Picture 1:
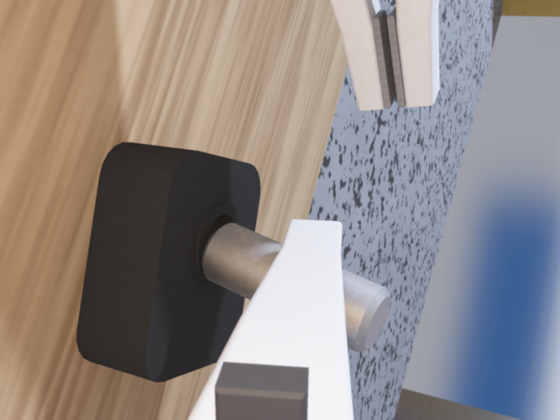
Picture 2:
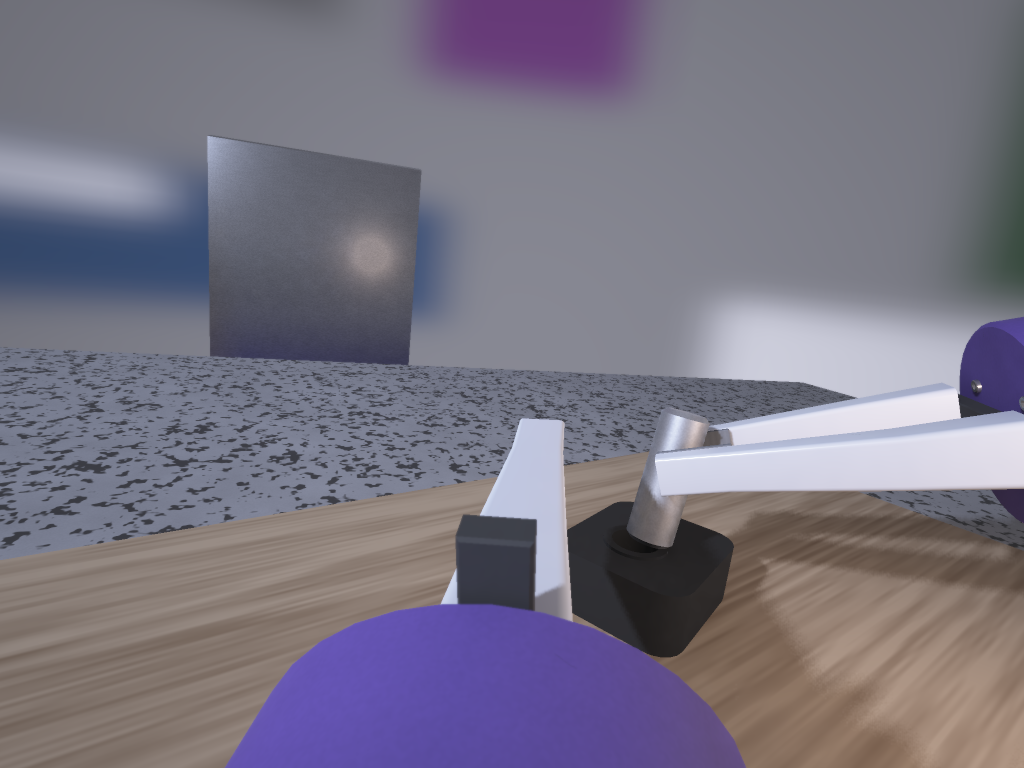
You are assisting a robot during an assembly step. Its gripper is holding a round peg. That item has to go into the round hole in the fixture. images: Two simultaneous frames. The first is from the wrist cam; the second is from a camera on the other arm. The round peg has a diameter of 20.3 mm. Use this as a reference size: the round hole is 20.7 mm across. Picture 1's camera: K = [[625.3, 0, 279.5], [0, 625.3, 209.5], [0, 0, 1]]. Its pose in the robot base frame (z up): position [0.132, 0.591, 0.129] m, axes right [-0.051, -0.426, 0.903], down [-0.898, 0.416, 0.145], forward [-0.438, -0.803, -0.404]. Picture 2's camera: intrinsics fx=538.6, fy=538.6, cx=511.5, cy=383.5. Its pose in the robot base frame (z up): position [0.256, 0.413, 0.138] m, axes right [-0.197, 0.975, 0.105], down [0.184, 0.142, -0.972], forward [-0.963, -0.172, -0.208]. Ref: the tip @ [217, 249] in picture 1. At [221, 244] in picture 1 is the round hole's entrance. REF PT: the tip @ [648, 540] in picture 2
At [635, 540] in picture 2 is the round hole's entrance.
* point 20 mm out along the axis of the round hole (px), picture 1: [274, 254]
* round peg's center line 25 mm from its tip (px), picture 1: [281, 278]
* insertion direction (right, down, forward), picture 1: [-0.90, -0.15, 0.40]
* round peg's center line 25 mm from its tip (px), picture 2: [664, 486]
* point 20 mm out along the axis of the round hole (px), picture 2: [642, 498]
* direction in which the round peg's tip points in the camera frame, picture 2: [-0.26, 0.96, 0.08]
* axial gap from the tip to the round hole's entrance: 1.8 mm
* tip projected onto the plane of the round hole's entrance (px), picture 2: [647, 544]
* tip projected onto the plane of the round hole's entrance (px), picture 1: [213, 248]
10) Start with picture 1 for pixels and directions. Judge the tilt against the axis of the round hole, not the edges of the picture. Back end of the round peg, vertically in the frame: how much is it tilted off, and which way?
12°, down
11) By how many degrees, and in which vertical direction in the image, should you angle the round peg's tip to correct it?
12° down
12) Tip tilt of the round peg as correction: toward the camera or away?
As correction, the tip should be tilted 2° toward the camera.
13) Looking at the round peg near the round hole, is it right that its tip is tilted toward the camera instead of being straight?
No
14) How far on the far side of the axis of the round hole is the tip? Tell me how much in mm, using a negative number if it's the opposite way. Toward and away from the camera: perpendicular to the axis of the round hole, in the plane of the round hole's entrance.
-4.8
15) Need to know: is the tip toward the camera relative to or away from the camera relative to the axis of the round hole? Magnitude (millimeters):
4.8 mm toward
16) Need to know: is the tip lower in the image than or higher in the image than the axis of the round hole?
lower
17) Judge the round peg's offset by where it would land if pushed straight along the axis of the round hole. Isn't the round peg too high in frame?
No
